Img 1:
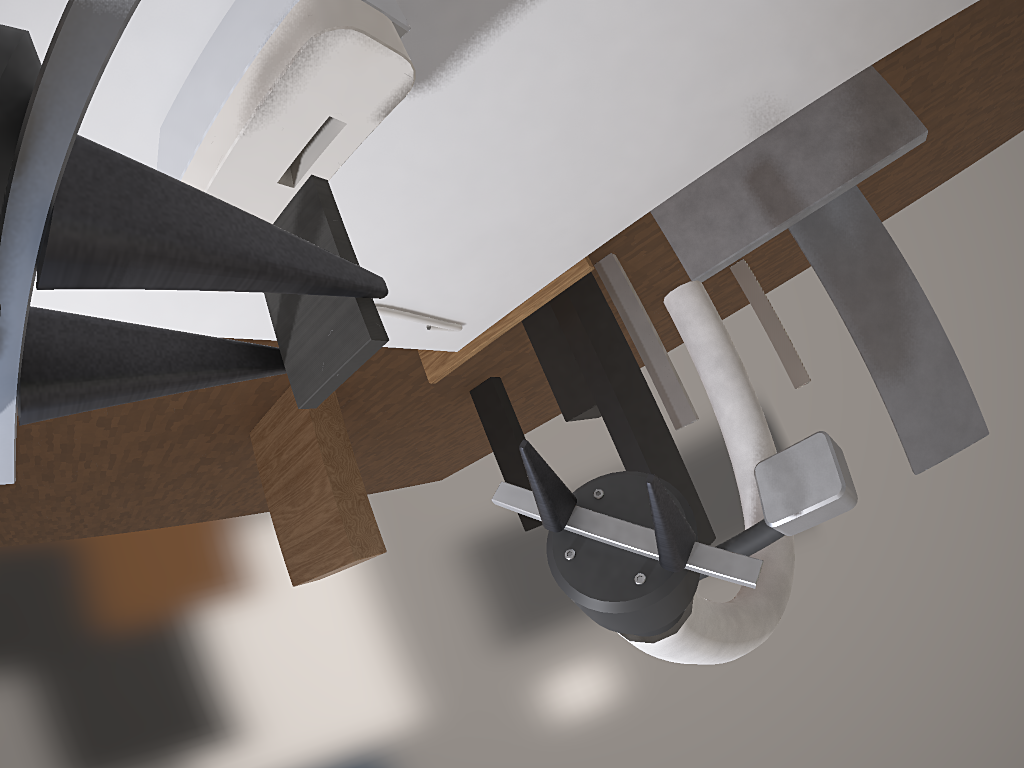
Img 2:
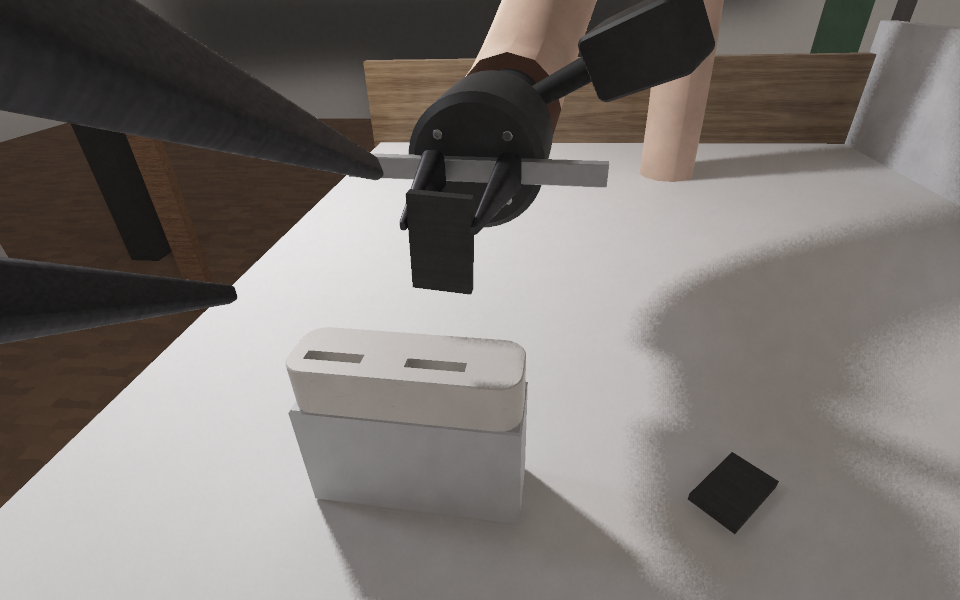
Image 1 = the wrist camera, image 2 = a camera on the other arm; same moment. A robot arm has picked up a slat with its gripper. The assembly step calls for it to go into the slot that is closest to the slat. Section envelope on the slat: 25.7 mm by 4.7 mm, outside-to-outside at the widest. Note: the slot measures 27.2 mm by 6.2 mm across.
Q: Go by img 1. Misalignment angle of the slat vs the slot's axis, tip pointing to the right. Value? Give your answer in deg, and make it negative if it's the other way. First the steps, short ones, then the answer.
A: Tip at (288, 215)
30 mm back along its center line: (321, 321)
If it were straight, that would be at (311, 324)
The difference has a component of 10.2 px to the right
At about 4.89 px/mm, that's 10.2 / 4.89 = 2.1 mm
Its tail end leans asin(2.1 / 30) = 4° that way, so its tip points to the left
Answer: -4
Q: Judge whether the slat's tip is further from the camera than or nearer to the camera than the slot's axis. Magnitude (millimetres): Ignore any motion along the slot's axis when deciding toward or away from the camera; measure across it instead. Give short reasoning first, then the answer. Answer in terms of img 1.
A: Img 1: tip at (288, 215), slot at (310, 153)
Img 2: tip at (443, 288), slot at (435, 365)
Let g be the gap along the axis, d the offset away from img 1's camera, and s the offset to the right in img 1
s ≈ -8.8 mm
In img 1 it looks 12.6 mm out along the axis: 0.67 g + 0.74 d + 0.03 s = 12.6
In img 2 it looks 32.1 mm out along the axis: 0.77 g - 0.26 d - 0.58 s = 32.1
Solving: g = 31.3 mm, d = -11.0 mm
Answer: nearer, 11.0 mm
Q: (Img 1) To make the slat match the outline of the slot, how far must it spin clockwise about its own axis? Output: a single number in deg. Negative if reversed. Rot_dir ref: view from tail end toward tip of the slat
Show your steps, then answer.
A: Across its tip, its midline runs from (279, 213) to (296, 217)
Matched to the slot, that would run from (279, 214) to (296, 217)
So it's rolled about 2° clockwise
Answer: -2
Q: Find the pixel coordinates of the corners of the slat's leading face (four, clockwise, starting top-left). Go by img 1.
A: (311, 173), (327, 179), (268, 253), (253, 250)
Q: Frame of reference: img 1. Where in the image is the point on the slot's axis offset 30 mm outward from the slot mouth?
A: (328, 230)
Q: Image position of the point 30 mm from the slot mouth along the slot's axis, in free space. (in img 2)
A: (430, 308)
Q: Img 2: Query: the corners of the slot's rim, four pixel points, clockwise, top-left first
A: (407, 358), (467, 363), (464, 372), (403, 367)
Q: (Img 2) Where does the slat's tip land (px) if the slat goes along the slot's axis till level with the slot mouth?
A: (447, 346)
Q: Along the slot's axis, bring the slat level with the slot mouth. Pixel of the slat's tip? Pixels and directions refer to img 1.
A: (274, 133)
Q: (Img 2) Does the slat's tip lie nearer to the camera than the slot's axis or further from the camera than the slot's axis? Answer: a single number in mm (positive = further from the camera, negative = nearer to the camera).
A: 12.6
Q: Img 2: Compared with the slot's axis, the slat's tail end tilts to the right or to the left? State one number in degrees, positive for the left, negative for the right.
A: -2
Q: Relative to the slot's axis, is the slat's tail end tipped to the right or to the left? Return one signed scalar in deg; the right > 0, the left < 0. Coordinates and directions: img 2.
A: 2
